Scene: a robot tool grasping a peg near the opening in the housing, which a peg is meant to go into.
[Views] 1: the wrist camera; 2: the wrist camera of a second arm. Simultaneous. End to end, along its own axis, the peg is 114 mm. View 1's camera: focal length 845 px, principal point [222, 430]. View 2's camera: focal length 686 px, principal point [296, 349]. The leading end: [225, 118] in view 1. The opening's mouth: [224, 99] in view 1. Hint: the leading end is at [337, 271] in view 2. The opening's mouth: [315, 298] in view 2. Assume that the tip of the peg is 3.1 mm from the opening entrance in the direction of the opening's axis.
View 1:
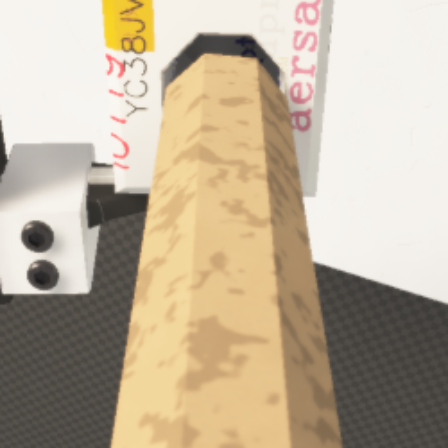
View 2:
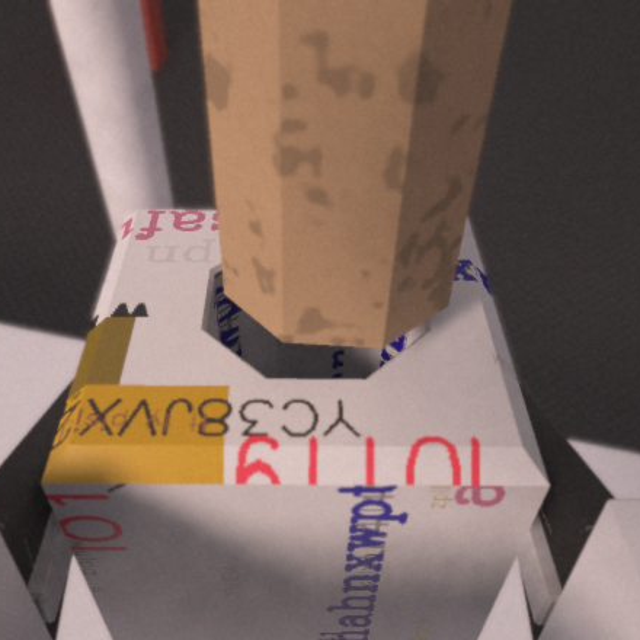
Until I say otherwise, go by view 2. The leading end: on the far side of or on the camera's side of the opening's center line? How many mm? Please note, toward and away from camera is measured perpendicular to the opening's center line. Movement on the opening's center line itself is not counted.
0 mm
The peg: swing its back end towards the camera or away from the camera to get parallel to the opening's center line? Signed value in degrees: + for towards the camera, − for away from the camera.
1
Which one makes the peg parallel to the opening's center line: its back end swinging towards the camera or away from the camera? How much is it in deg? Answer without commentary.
1 degree towards
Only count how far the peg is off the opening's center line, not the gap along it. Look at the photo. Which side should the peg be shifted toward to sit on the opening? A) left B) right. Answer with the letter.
A
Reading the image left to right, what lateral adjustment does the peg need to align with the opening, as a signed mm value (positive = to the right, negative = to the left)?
-2 mm
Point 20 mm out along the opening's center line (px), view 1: [221, 146]
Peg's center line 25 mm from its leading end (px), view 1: [224, 182]
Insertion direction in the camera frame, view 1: [0.02, -0.65, 0.76]
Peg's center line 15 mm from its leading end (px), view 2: [345, 120]
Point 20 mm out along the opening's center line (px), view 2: [321, 100]
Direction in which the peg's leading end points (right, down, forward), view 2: [0.00, 0.72, 0.69]
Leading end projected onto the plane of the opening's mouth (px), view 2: [335, 296]
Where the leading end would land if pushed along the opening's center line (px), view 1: [225, 111]
